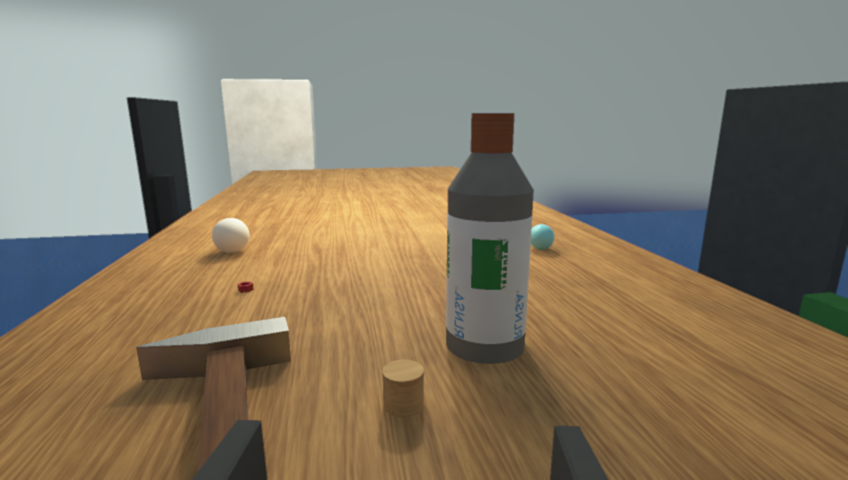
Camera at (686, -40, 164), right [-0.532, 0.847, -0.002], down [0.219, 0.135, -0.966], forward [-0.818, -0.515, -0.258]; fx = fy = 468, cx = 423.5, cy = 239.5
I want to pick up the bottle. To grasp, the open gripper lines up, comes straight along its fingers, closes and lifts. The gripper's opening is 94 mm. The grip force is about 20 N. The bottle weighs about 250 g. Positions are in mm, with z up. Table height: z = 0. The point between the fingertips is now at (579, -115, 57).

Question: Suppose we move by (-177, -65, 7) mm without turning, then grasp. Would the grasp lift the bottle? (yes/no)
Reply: yes
